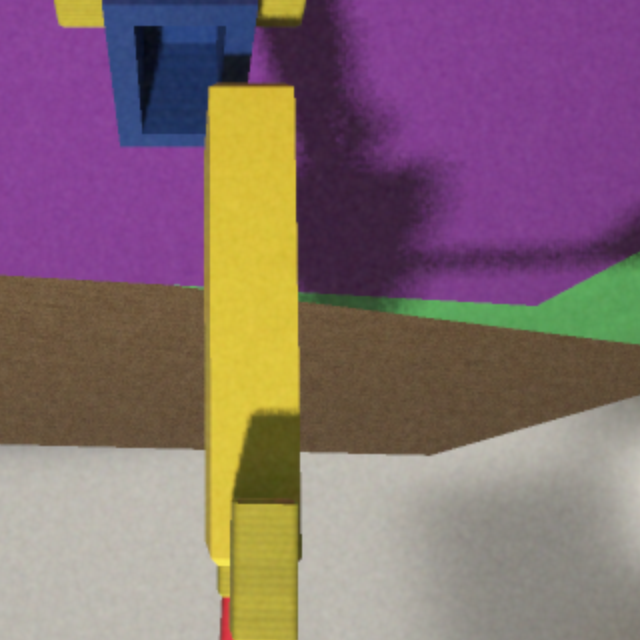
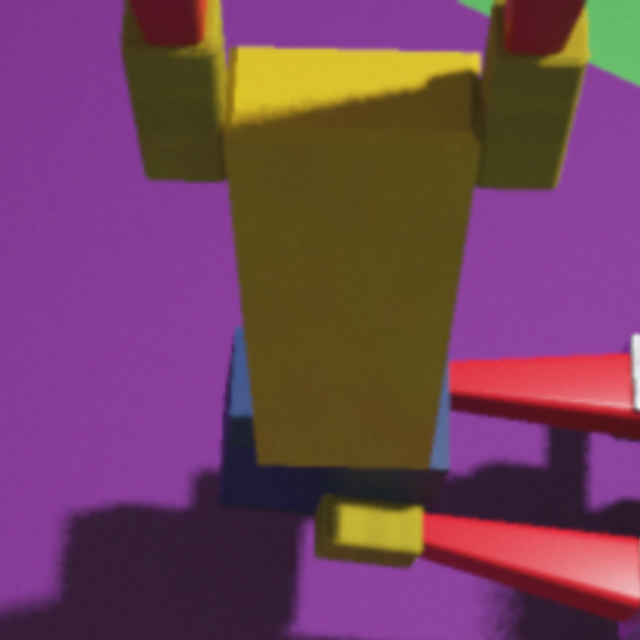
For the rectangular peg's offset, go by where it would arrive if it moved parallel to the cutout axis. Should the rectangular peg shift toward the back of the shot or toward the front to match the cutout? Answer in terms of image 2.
Toward the back

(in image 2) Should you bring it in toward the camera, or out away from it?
Out away from it

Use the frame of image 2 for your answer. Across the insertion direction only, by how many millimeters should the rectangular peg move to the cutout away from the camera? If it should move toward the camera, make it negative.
+11 mm

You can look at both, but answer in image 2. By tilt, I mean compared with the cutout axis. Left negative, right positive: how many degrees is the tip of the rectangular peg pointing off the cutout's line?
9.2°

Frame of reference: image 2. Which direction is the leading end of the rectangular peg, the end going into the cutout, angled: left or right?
right

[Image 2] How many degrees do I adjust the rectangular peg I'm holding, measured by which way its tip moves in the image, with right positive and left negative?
-9.2°
